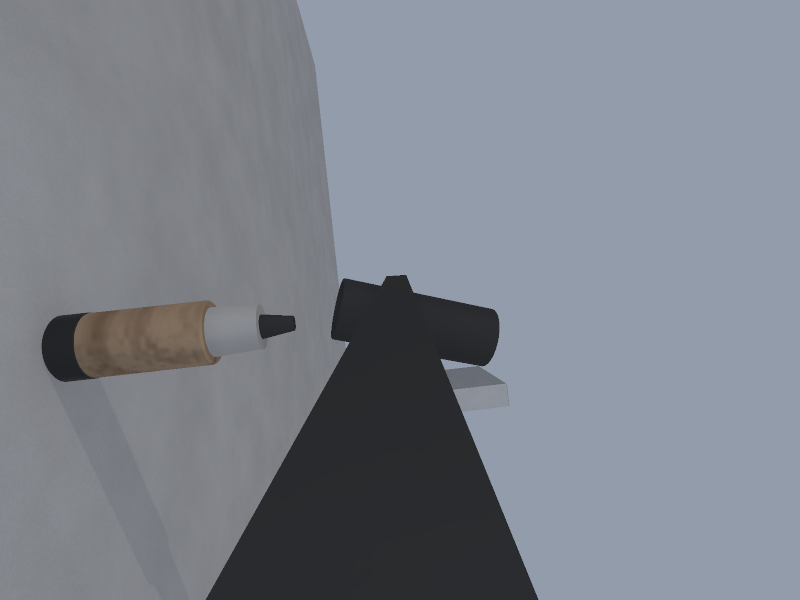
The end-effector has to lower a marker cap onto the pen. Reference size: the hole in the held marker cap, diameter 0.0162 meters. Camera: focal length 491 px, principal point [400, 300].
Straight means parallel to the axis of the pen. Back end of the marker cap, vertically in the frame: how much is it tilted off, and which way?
17°, down
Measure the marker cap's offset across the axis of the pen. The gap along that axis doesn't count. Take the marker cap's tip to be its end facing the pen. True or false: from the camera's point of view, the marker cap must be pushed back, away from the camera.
True
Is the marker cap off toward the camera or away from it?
toward
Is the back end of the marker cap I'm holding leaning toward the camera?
No.
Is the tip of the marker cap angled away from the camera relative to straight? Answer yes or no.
no
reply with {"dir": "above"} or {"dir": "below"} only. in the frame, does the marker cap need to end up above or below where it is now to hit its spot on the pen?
{"dir": "below"}
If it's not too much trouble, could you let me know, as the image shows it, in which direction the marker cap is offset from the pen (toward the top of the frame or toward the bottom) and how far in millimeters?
Toward the top of the frame, 3 mm
